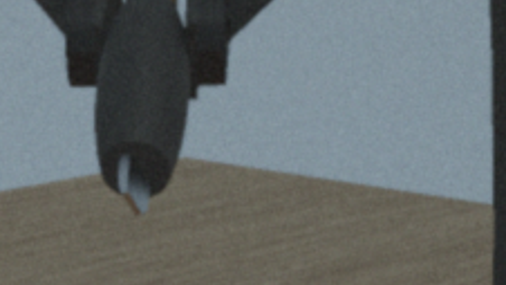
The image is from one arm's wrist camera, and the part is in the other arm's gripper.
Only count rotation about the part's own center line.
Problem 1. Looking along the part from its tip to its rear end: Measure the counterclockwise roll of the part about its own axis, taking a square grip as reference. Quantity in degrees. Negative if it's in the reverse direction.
24
